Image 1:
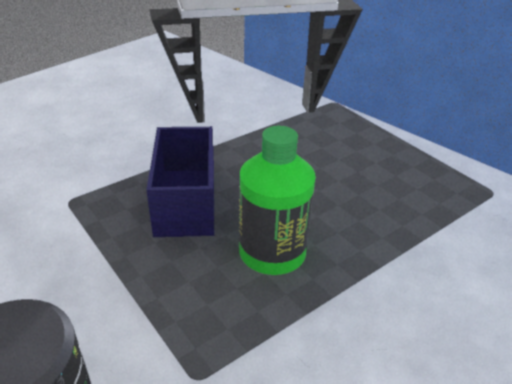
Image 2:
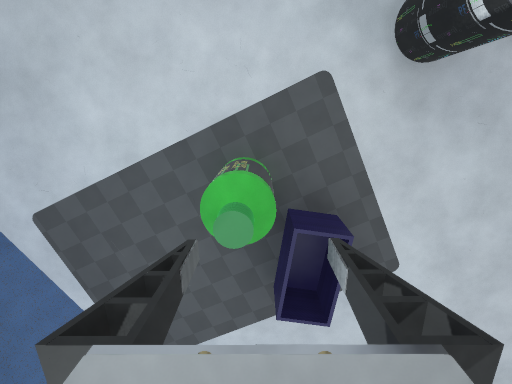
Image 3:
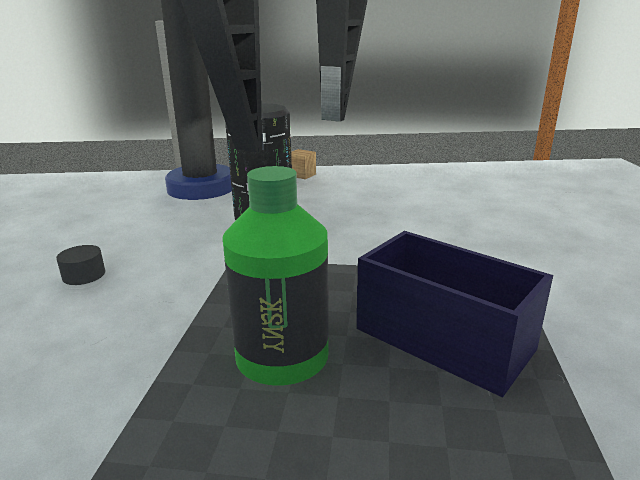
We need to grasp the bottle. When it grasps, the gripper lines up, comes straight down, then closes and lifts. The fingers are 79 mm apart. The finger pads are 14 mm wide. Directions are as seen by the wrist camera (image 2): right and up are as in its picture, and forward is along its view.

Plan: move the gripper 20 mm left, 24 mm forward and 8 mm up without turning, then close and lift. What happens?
It's held firmly, and lifts cleanly.

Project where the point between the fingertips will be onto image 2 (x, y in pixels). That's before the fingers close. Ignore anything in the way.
(233, 229)

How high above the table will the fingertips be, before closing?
122 mm
